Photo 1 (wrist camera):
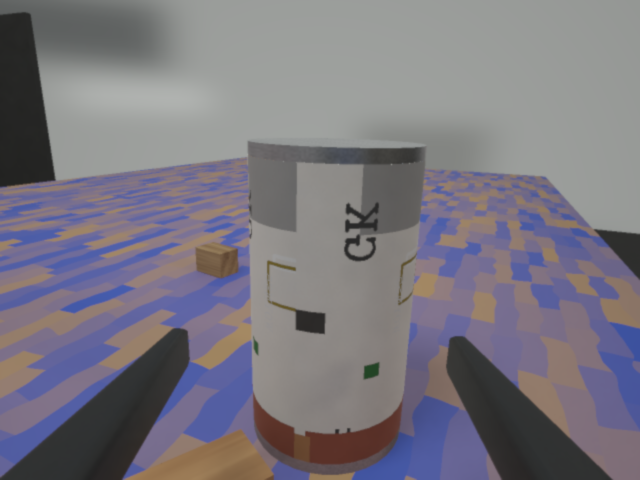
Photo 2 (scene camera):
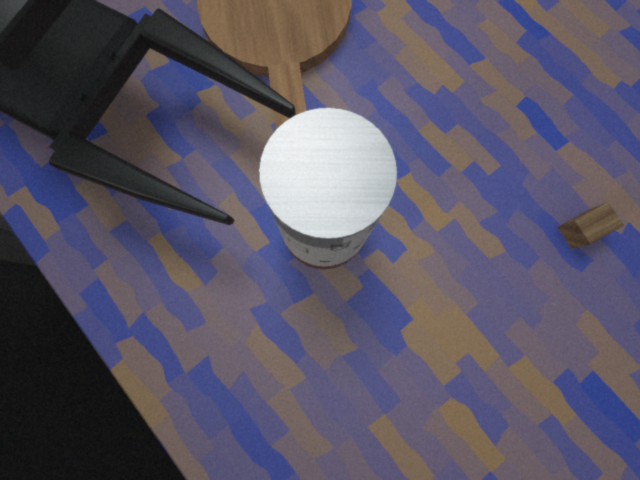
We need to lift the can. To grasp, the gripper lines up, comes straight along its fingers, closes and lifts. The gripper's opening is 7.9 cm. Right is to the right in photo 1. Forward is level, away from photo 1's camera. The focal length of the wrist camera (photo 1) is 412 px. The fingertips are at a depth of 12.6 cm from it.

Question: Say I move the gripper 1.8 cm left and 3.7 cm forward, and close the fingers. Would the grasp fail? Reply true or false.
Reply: true

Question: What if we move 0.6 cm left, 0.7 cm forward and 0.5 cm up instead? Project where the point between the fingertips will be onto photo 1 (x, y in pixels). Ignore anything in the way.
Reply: (298, 322)

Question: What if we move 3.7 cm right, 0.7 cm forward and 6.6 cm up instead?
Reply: (457, 127)

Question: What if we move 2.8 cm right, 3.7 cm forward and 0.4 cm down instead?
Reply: (388, 310)

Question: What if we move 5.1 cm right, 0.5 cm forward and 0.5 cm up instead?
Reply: (480, 331)

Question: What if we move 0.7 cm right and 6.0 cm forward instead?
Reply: (334, 277)

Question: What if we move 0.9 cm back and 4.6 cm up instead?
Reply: (322, 207)

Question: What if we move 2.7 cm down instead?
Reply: (316, 423)

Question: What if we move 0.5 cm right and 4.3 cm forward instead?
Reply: (331, 293)
